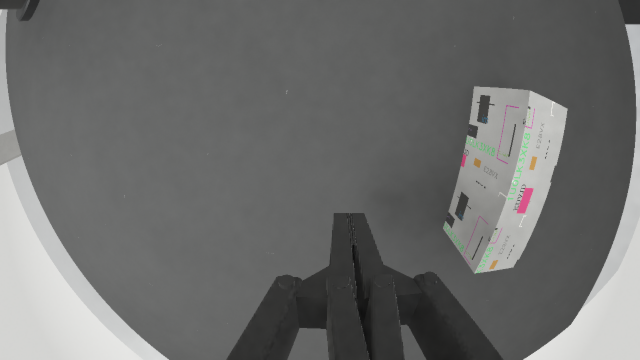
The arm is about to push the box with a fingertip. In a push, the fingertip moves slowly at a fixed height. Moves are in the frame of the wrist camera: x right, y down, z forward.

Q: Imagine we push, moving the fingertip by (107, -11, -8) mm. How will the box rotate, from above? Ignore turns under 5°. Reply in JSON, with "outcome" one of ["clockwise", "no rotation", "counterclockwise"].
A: {"outcome": "counterclockwise"}

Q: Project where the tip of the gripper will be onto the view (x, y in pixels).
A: (525, 199)

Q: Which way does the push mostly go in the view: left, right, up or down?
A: right

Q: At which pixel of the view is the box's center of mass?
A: (503, 178)

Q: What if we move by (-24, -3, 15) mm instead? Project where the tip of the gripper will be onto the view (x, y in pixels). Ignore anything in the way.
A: (300, 217)
